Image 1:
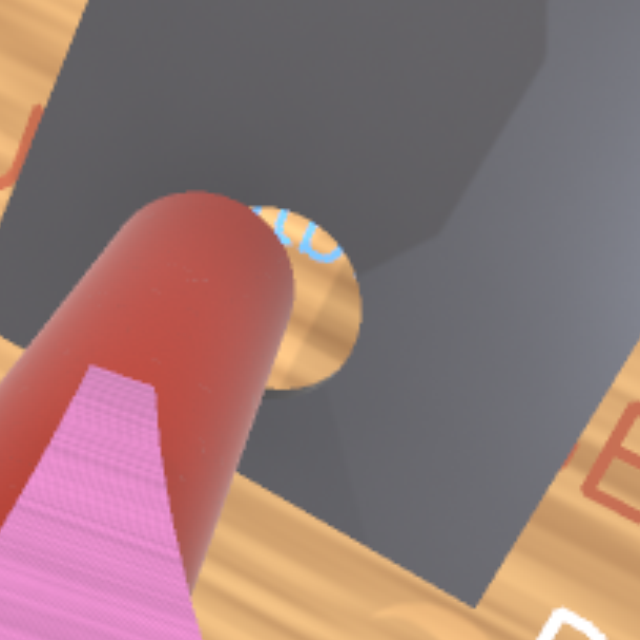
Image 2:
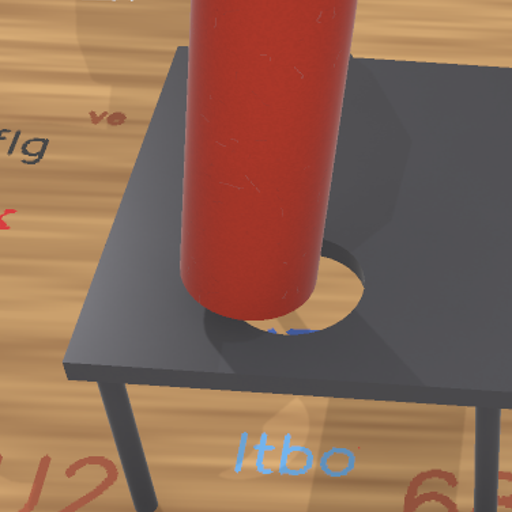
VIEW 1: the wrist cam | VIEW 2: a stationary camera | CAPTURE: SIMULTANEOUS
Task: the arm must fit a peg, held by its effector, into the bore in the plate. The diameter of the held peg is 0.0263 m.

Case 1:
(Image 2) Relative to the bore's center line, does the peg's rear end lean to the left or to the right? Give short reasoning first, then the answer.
Tip at (248, 277)
50 mm back along its center line: (267, 76)
If it were straight, that would be at (215, 72)
The difference has a component of 50.6 px to the right
At about 6.0 px/mm, that's 50.6 / 6.0 = 8.4 mm
Its rear end leans asin(8.4 / 50) = 10° that way, so its tip points to the left
=> right
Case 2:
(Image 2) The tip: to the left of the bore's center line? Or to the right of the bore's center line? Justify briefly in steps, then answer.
Tip at (248, 277), bore at (296, 284)
Gap along the axis ≈ 2.1 mm
Pushed straight in, it lands at (249, 284)
Its miss has a component of 46.0 px to the left
Scale that way ≈ 5.15 px/mm
Offset = 46.0 / 5.15 = 8.9 mm
=> left
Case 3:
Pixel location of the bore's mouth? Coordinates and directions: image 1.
(264, 304)
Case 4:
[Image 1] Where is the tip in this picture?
(200, 283)
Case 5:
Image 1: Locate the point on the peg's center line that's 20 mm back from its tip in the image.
(175, 328)
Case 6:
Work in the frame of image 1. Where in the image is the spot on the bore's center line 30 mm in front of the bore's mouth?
(194, 362)
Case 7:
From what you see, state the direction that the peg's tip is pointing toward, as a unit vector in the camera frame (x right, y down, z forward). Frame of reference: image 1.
[0.19, -0.37, 0.91]
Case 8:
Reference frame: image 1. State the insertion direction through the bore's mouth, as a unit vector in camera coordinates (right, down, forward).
[0.35, -0.30, 0.89]
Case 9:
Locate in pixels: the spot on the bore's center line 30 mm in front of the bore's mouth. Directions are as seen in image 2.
(282, 169)
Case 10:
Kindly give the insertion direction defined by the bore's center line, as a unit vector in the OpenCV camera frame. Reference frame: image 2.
[-0.04, 0.66, 0.75]
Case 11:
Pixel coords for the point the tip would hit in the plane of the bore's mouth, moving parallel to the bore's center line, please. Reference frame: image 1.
(205, 279)
